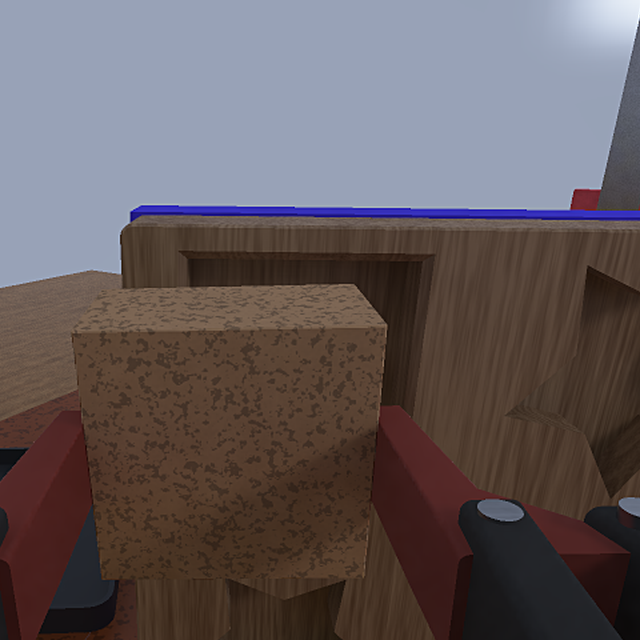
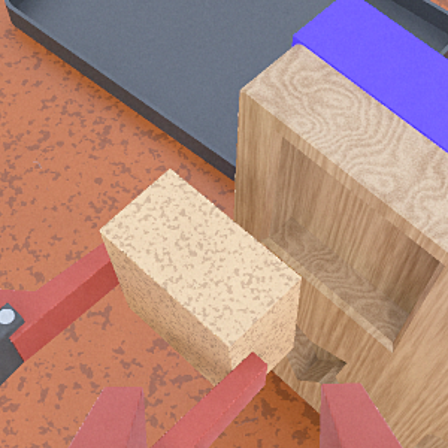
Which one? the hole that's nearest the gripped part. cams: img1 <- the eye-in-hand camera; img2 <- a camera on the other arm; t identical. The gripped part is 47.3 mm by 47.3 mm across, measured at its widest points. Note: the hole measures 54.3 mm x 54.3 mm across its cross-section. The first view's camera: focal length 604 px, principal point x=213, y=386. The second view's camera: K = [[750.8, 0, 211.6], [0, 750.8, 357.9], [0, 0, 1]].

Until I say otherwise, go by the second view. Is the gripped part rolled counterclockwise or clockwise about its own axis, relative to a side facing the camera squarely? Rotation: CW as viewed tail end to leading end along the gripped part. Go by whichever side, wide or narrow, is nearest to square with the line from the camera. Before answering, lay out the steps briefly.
Across its leading end, its midline runs from x=179, y=215 to x=297, y=315
Square to the camera, that would run from x=180, y=202 to x=291, y=324
So it's rolled about 21° counterclockwise
=> counterclockwise
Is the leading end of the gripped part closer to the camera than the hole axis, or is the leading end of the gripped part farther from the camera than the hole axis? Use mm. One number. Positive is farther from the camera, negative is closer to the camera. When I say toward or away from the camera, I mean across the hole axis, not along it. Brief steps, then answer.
The second view: leading end at x=236, y=264, hole at x=338, y=251
The first view: leading end at x=229, y=400, hole at x=298, y=373
Let g be the gap along the axis, d the offset away from the second view's camera, and s the offset downward in the second view
s ≈ -17.1 mm
In the second view it looks 23.1 mm out along the axis: 0.89 g + 0.46 d + 0.02 s = 23.1
In the first view it looks -14.9 mm across the axis (right is positive): -0.62 d + 0.79 s = -14.9
Solving: g = 25.2 mm, d = 2.2 mm
=> 2.2
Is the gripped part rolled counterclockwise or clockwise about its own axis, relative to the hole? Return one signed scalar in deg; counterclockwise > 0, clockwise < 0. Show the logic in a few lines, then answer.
Across its leading end, its midline runs from x=179, y=215 to x=297, y=315
Matched to the hole, that would run from x=178, y=213 to x=297, y=317
So it's rolled about 2° counterclockwise
=> 2
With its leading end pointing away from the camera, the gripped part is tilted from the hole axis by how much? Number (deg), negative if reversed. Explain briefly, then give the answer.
If it were straight, the gripped part would be seen about 69° from end-on
It's seen about 71° from end-on
Its tail end leans 71 - 69 = 2° farther from the camera, so its leading end points closer to the camera
=> -2
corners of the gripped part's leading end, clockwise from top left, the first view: x=102, y=288, x=353, y=283, x=339, y=497, x=123, y=499
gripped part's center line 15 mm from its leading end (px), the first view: x=229, y=434
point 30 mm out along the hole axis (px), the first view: x=315, y=424
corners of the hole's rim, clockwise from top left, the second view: x=277, y=138, x=436, y=264, x=389, y=346, x=264, y=240
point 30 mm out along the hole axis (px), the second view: x=267, y=317
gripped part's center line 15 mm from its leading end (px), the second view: x=199, y=298
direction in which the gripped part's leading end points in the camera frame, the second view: [0.70, -0.68, 0.21]
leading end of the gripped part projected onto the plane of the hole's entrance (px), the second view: x=296, y=210
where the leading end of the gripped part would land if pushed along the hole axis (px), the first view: x=228, y=361
